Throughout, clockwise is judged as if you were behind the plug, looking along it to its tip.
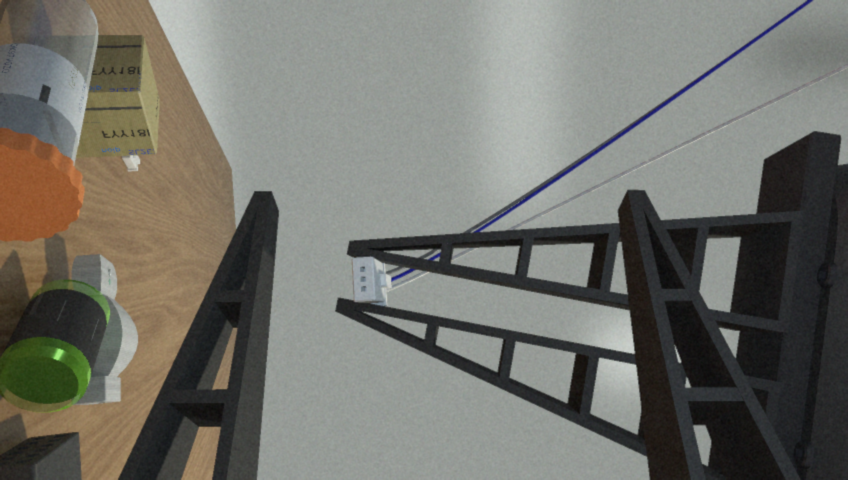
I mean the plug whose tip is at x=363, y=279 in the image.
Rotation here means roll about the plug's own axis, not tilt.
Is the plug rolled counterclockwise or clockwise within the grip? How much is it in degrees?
clockwise, 14°
